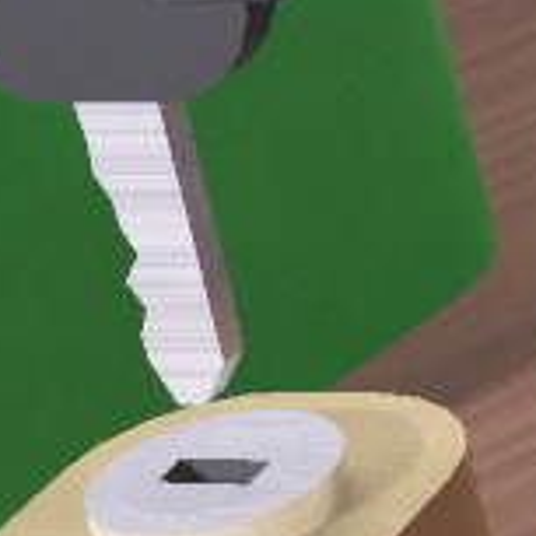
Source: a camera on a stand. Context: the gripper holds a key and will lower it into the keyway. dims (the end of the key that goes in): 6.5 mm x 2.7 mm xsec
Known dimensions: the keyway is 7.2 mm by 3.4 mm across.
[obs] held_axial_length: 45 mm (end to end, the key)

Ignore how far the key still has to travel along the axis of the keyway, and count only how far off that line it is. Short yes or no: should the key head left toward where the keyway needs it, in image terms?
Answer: Yes
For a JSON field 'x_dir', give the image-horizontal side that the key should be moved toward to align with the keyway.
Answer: left
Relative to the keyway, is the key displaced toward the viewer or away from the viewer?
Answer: Toward the viewer
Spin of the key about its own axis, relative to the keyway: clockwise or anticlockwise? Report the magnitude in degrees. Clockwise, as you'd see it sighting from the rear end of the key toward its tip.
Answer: 0 deg
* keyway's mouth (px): (214, 471)
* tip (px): (202, 395)
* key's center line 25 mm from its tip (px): (111, 39)
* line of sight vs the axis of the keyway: 65 deg
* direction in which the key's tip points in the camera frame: [0.13, 0.89, 0.43]
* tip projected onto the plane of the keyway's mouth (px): (225, 474)
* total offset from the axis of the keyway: 1.1 mm
